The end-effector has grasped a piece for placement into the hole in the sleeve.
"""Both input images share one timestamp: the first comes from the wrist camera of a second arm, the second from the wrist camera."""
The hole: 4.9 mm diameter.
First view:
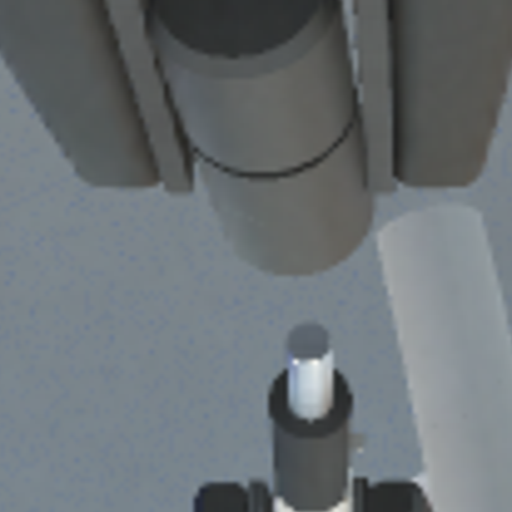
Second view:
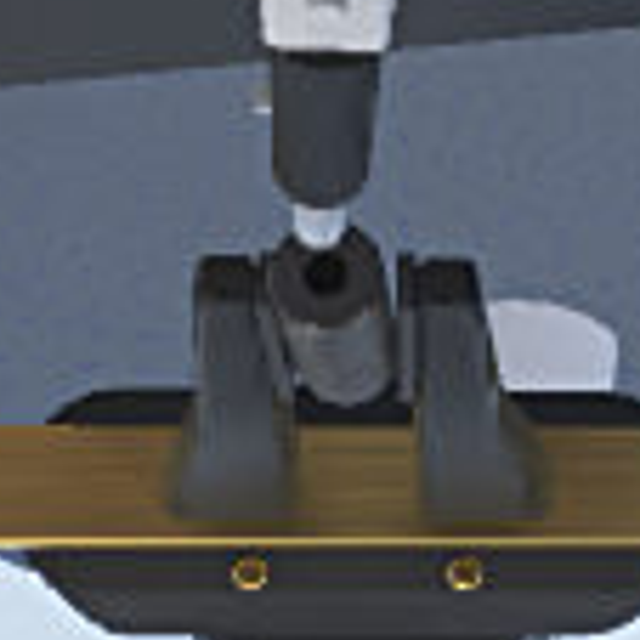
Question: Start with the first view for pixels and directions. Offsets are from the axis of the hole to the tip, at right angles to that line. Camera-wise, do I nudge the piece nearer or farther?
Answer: farther
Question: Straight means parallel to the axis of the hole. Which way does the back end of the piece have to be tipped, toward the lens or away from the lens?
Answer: Toward the lens
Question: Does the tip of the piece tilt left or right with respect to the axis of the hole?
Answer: Right
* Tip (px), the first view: (309, 342)
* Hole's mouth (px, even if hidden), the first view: (297, 209)
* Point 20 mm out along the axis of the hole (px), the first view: (324, 310)
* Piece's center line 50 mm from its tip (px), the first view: (312, 499)
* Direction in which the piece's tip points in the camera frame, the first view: [0.06, -0.40, -0.91]
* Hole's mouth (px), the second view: (325, 274)
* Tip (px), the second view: (319, 226)
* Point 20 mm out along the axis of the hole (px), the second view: (306, 206)
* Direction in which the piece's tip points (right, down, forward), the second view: [-0.13, 0.41, 0.90]
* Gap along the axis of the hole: 21 mm
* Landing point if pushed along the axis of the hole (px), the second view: (339, 298)
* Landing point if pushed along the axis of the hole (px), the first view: (277, 238)
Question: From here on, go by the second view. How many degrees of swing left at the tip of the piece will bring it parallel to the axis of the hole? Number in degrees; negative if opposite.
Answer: -6
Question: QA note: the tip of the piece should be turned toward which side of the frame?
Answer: Right
